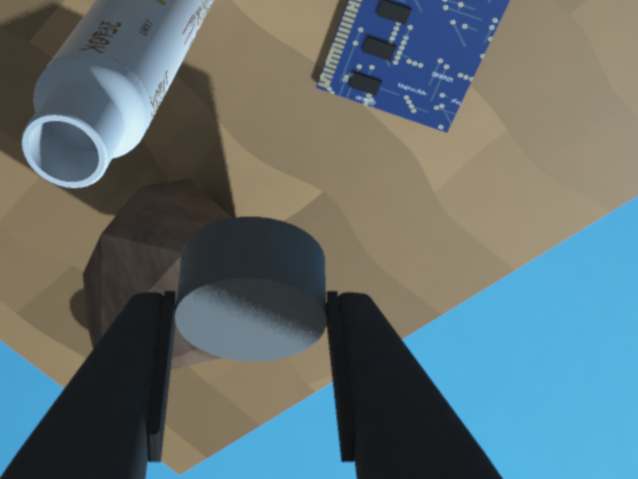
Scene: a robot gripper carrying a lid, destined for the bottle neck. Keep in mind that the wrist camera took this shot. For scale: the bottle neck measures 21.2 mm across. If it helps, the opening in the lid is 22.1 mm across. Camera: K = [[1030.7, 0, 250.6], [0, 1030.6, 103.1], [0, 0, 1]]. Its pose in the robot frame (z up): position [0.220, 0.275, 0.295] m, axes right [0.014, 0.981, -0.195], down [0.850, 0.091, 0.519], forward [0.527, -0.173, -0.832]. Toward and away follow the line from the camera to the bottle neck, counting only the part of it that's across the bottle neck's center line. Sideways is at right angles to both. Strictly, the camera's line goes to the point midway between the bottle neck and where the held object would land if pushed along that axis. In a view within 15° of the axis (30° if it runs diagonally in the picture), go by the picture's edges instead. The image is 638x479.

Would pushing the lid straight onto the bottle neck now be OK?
No. Swing the lid's back end 13.7° left and 9.3° toward the camera, pivoting on its leading end. Shift the lid 44 mm left and 35 mm away from the camera. Then push it straight on.
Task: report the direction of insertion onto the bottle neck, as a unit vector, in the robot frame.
[0.00, 0.00, -1.00]
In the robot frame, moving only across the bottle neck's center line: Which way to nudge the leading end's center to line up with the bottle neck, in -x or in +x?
+x
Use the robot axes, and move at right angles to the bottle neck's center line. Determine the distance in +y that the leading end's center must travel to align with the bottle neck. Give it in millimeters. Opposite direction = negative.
-55
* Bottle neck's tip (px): (63, 151)
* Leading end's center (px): (253, 260)
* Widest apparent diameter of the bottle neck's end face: 87 px
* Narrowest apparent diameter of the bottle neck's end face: 66 px
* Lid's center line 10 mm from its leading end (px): (251, 307)
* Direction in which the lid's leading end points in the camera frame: [0.03, -0.71, 0.70]
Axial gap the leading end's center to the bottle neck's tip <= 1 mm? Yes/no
No
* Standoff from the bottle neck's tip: 46 mm
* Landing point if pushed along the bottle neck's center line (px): (293, 124)
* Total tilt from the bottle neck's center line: 16.5°
